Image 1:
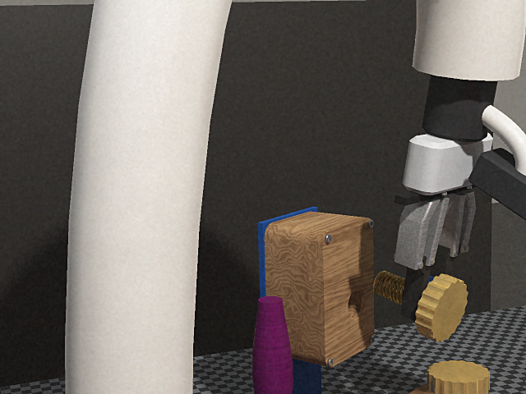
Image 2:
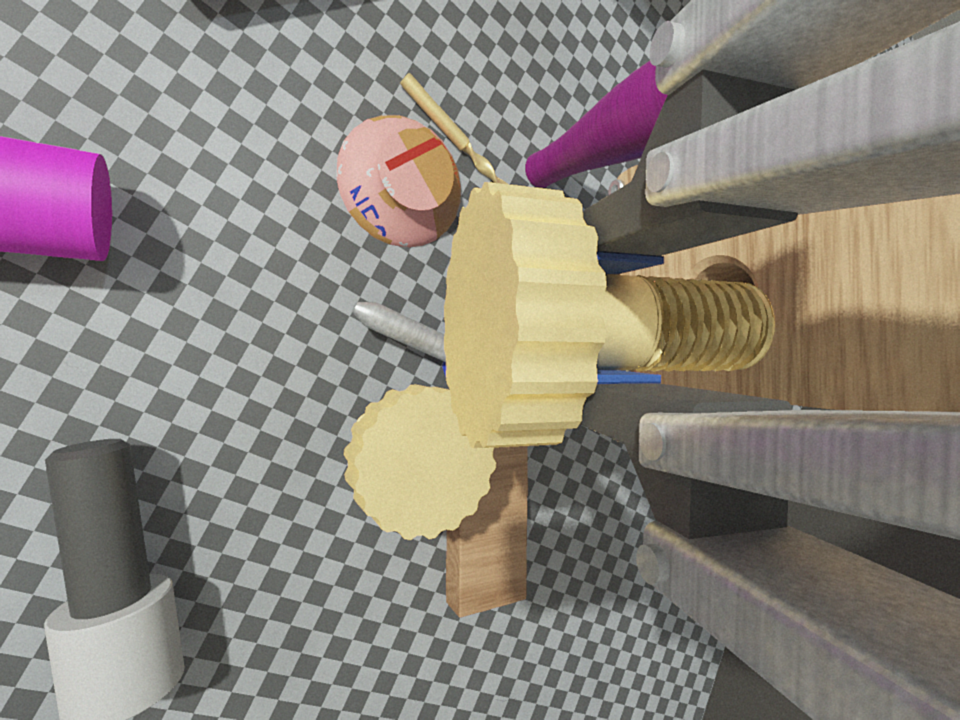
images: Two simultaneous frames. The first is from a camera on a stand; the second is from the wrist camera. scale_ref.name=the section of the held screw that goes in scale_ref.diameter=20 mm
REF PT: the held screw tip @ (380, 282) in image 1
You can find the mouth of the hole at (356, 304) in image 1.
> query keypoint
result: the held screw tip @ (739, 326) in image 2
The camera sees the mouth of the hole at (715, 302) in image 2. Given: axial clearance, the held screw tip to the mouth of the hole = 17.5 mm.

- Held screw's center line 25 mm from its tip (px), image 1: (407, 293)
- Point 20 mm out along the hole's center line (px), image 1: (379, 308)
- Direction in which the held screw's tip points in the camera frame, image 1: [-0.73, -0.28, 0.63]
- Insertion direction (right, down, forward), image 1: [-0.79, -0.08, 0.61]
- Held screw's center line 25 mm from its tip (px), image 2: (643, 323)
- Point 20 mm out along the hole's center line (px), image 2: (663, 304)
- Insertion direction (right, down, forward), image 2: [0.88, -0.08, 0.47]
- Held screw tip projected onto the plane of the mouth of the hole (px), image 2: (786, 322)
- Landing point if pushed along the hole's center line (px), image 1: (360, 278)
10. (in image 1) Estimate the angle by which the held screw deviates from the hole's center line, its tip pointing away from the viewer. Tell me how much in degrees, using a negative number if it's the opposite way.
1
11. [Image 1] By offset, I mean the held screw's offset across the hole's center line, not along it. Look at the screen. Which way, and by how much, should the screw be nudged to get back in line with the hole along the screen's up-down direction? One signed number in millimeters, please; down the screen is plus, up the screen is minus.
+20.0 mm
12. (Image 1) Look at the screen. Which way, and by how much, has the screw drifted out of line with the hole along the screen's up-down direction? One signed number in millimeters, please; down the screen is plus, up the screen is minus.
-20.0 mm
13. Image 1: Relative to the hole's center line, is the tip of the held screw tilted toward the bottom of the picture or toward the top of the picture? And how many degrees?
12 deg up
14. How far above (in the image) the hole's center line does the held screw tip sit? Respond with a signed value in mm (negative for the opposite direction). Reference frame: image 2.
-6.3
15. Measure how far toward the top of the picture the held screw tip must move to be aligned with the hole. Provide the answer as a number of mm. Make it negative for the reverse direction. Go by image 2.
6.3
